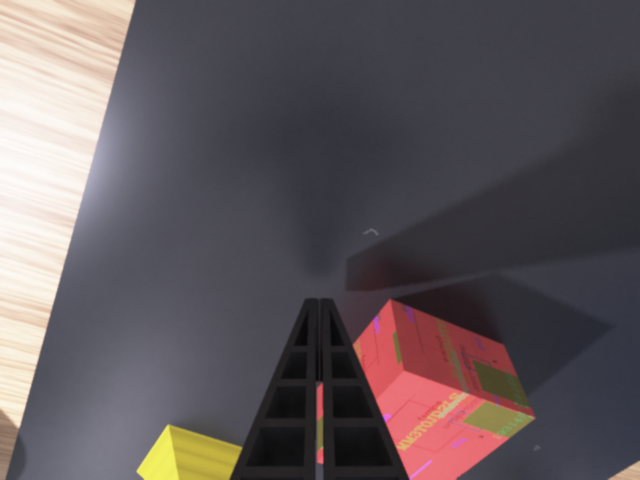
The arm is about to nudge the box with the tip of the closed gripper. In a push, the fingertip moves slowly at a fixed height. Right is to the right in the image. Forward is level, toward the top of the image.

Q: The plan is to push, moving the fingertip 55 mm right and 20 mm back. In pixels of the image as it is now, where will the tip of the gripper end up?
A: (462, 351)

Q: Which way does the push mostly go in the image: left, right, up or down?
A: right

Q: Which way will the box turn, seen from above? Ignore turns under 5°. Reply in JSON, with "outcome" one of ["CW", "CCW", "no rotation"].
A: {"outcome": "CW"}
